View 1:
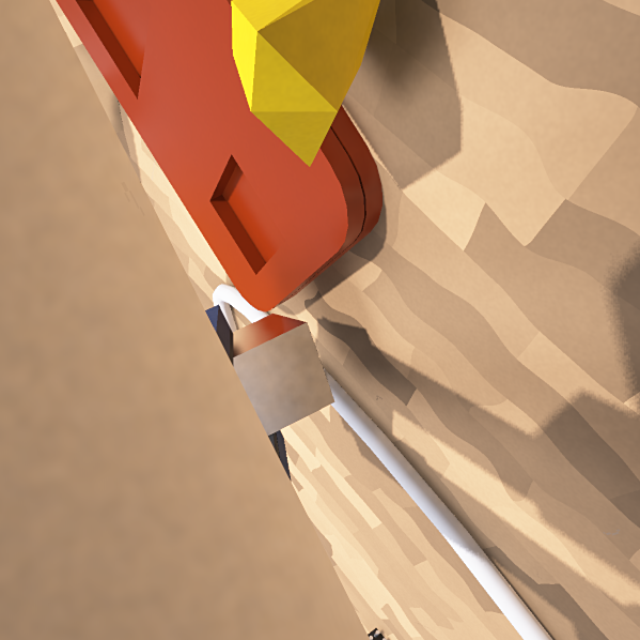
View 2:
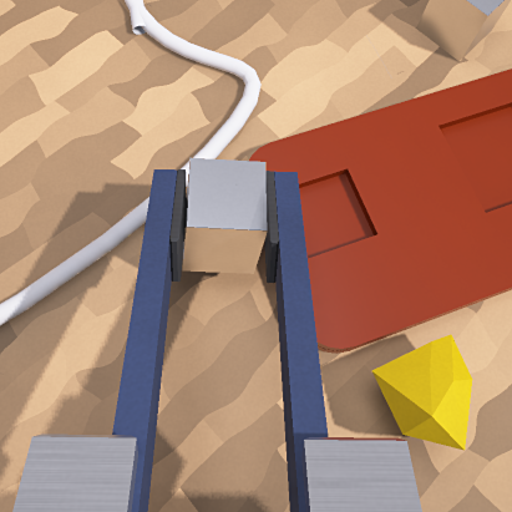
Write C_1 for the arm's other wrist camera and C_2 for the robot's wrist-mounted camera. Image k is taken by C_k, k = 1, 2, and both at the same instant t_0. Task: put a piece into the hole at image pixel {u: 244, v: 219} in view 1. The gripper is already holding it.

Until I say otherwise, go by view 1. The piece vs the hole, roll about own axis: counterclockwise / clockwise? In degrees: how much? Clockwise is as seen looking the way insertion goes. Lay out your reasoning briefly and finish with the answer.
Across its leading end, its midline runs from x=289, y=317 to x=315, y=392
Matched to the hole, that would run from x=284, y=318 to x=321, y=393
So it's rolled about 20° clockwise
So: 20 degrees clockwise
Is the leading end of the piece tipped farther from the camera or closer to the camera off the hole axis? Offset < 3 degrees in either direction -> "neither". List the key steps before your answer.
Leading end at x=302, y=355
10 mm back along its center line: x=262, y=375
If it were straight, that would be at x=265, y=379
The difference has a component of 1.9 px farther from the camera
At about 1.72 px/mm, that's 1.9 / 1.72 = 1.1 mm
Its back end leans asin(1.1 / 10) = 6° that way, so its leading end points closer to the camera
So: closer
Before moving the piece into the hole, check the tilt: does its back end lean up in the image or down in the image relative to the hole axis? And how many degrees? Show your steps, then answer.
Leading end at x=302, y=355
10 mm back along its center line: x=262, y=375
If it were straight, that would be at x=265, y=379
The difference has a component of 4.3 px up in the image
At about 4.65 px/mm, that's 4.3 / 4.65 = 0.9 mm
Its back end leans asin(0.9 / 10) = 5° that way, so its leading end points down in the image
So: 5 degrees up
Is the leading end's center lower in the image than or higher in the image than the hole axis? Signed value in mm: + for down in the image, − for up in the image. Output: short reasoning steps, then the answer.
Leading end at x=302, y=355, hole at x=244, y=219
Gap along the axis ≈ 5.0 mm
Pushed straight in, it lands at x=320, y=344
Its miss has a component of 146.2 px down in the image
Scale that way ≈ 4.62 px/mm
Offset = 146.2 / 4.62 = 31.6 mm
So: 31.6
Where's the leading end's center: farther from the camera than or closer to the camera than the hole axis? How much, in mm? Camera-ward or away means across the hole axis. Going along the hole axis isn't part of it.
2.5 mm closer
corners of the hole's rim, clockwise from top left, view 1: x=231, y=153, x=285, y=240, x=256, y=275, x=209, y=201
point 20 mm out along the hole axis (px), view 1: x=167, y=261
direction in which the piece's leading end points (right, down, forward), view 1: [0.89, -0.43, 0.12]
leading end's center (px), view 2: x=218, y=239
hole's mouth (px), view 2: x=328, y=211
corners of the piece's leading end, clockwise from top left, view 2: x=185, y=206, x=252, y=210, x=253, y=274, x=182, y=271
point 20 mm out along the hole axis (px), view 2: x=341, y=184
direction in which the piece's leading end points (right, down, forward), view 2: [-0.11, 0.56, 0.82]
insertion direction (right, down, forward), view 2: [-0.04, 0.45, 0.89]
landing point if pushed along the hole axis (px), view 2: x=218, y=245
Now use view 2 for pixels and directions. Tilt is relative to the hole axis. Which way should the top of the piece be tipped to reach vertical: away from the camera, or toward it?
toward
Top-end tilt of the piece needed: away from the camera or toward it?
The top end needs tilting 8° toward the camera.
